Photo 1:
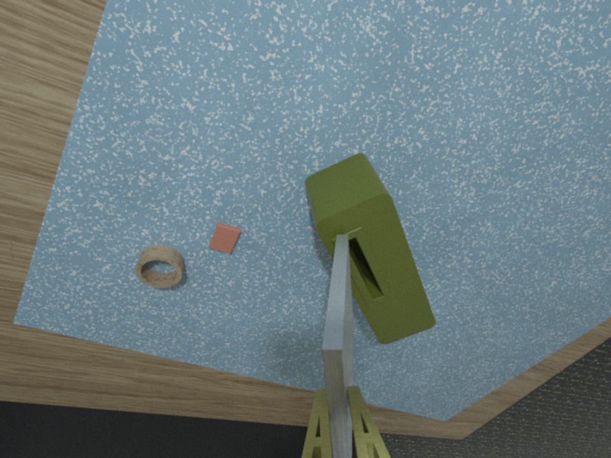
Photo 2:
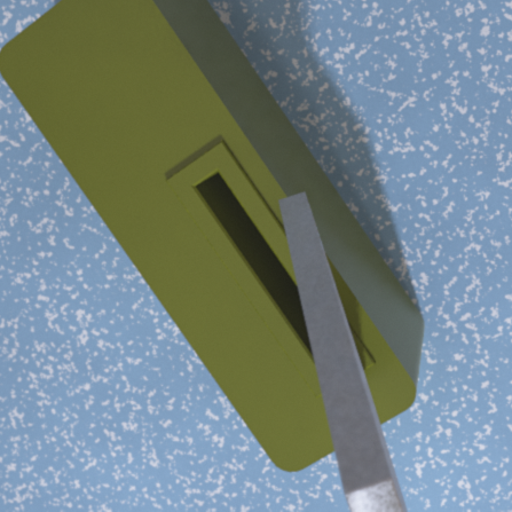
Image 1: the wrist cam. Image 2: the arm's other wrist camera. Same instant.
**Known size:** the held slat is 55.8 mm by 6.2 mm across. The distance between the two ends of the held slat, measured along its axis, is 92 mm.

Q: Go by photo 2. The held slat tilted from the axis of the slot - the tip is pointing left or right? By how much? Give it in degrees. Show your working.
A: Tip at [325, 297]
50 mm back along its center line: [364, 434]
If it were straight, that would be at [282, 382]
The difference has a component of 79.1 px right
At about 5.46 px/mm, that's 79.1 / 5.46 = 14.5 mm
Its rear end leans asin(14.5 / 50) = 17° that way, so its tip points left
Answer: 17° left
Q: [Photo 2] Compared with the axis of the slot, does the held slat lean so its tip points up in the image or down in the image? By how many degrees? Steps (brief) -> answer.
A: Tip at [325, 297]
50 mm back along its center line: [364, 434]
If it were straight, that would be at [282, 382]
The difference has a component of 55.1 px down in the image
At about 5.17 px/mm, that's 55.1 / 5.17 = 10.7 mm
Its rear end leans asin(10.7 / 50) = 12° that way, so its tip points up in the image
Answer: 12° up
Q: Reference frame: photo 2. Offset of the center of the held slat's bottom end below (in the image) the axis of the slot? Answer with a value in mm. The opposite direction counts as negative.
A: 2.7
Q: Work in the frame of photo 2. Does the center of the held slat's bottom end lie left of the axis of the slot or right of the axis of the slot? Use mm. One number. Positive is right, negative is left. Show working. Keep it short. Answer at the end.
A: Tip at [325, 297], slot at [269, 272]
Gap along the axis ≈ 9.8 mm
Pushed straight in, it lands at [331, 285]
Its miss has a component of 62.0 px right
Scale that way ≈ 3.94 px/mm
Offset = 62.0 / 3.94 = 15.7 mm
Answer: 15.7
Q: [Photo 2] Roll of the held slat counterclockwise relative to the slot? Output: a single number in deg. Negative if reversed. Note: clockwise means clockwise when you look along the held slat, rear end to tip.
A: -19
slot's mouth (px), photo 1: [365, 271]
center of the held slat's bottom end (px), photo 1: [345, 278]
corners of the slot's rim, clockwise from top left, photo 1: [343, 242], [355, 238], [383, 296], [373, 300]
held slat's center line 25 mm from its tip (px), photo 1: [344, 303]
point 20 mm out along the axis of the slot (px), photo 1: [374, 296]
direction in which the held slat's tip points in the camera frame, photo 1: [0.13, -0.37, 0.92]
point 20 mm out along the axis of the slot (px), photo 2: [250, 296]
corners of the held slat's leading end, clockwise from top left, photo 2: [278, 199], [304, 191], [368, 384], [344, 392]
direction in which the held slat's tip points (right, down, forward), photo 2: [-0.15, -0.38, 0.91]
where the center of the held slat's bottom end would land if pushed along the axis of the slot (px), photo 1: [341, 267]
